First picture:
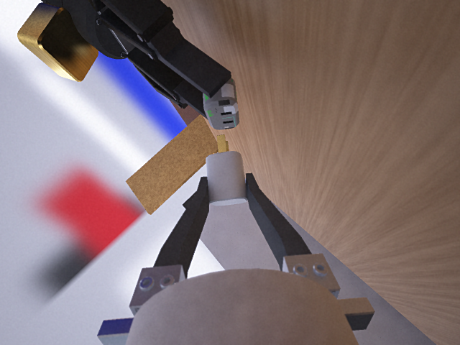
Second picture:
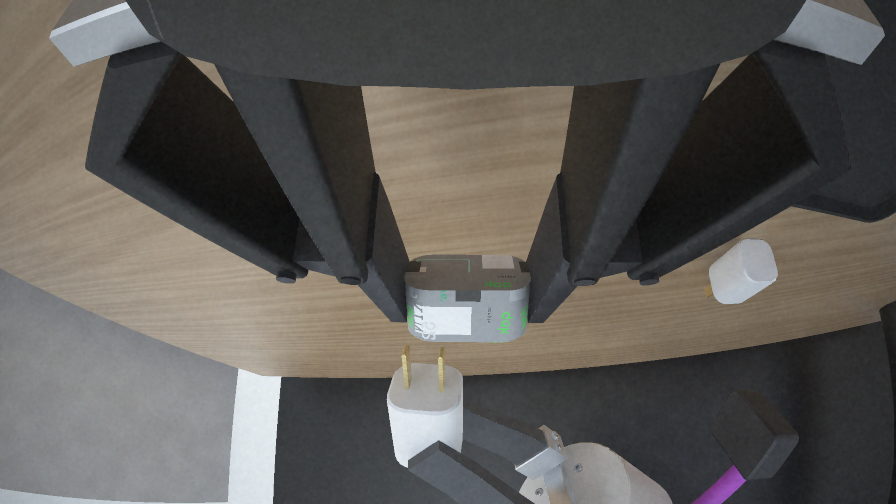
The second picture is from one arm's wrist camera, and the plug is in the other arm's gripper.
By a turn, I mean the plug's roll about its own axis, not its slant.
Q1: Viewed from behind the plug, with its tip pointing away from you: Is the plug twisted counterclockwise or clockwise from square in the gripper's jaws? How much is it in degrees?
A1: counterclockwise, 10°
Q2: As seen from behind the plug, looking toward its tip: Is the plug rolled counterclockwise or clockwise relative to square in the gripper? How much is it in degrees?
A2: counterclockwise, 10°
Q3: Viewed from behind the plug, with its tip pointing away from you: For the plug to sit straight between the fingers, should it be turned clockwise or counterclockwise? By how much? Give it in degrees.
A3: clockwise, 10°
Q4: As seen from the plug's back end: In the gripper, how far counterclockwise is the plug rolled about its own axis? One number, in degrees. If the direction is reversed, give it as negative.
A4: 10
